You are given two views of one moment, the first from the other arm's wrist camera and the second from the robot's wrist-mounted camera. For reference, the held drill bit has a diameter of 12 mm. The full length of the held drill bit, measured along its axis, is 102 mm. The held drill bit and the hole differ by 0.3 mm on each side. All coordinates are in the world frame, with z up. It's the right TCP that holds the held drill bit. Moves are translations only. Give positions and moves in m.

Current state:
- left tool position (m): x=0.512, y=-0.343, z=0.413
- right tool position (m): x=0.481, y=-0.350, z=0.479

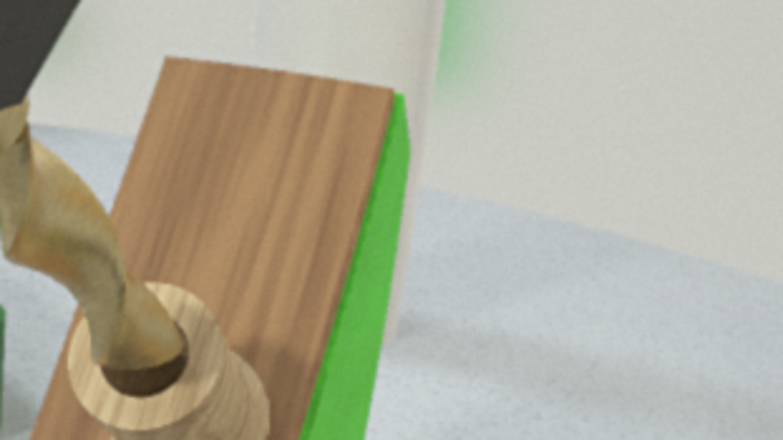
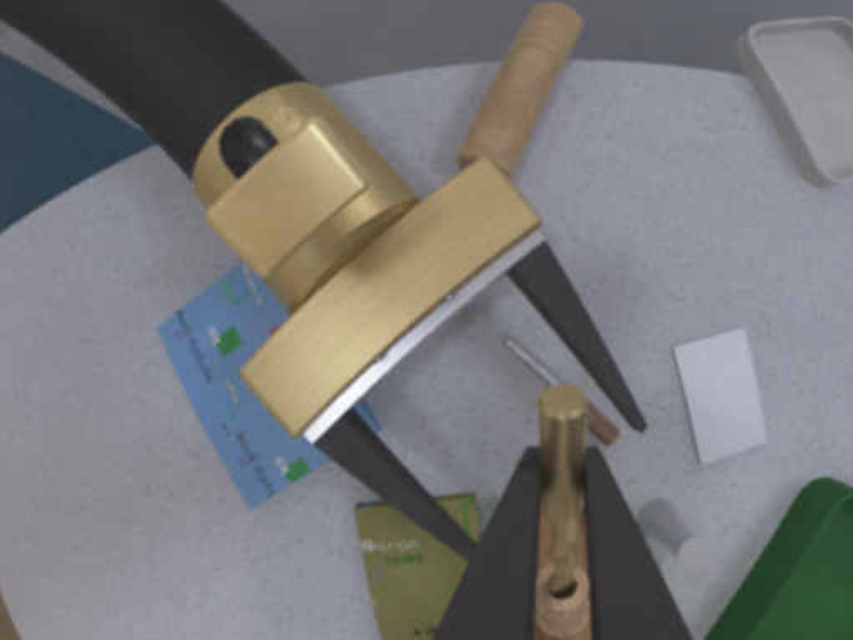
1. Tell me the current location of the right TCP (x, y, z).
x=0.481, y=-0.350, z=0.479
